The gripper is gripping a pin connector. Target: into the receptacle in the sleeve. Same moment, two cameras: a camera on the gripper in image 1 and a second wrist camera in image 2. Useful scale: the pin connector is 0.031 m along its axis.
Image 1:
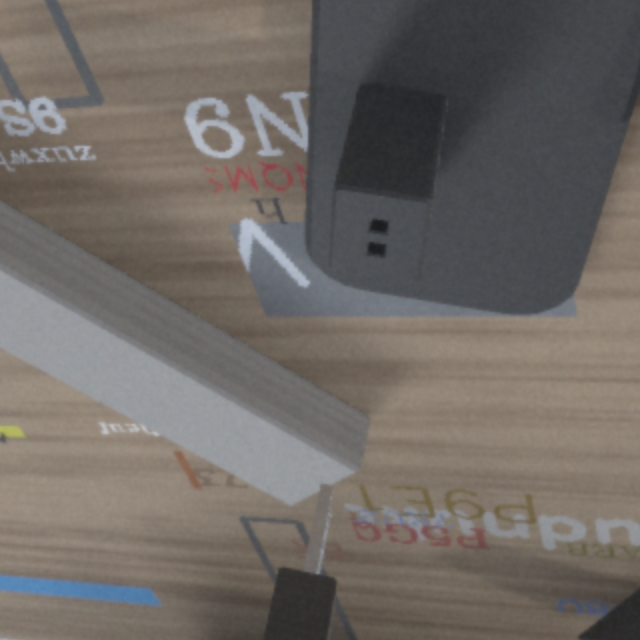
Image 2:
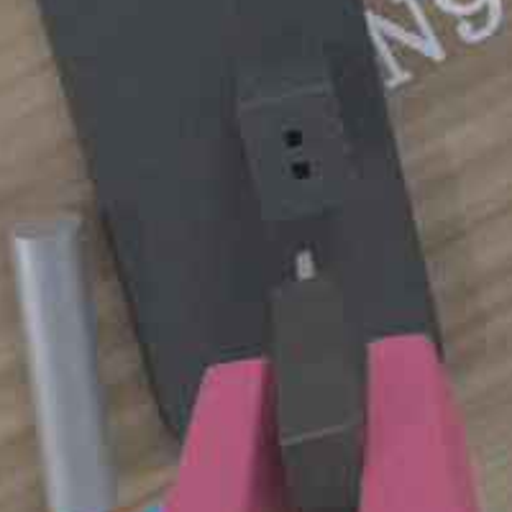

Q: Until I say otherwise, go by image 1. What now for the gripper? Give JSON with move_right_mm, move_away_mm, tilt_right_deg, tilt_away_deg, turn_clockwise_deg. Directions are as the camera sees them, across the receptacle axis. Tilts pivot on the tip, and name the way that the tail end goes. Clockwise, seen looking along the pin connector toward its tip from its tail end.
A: {"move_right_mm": 0.0, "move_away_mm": 0.0, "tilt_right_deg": 0, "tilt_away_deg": 0, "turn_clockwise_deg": 0}
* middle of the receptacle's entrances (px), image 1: [377, 238]
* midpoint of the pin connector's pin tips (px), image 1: [326, 498]
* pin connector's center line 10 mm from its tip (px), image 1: [303, 613]
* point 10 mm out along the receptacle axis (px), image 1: [362, 315]
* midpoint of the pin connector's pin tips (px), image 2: [309, 278]
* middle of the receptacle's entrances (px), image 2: [297, 156]
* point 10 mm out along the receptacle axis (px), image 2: [301, 192]
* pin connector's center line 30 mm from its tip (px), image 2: [329, 486]
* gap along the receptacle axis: 29.4 mm
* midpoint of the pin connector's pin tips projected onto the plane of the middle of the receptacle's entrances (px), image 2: [297, 156]
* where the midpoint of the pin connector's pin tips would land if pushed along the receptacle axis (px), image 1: [377, 238]
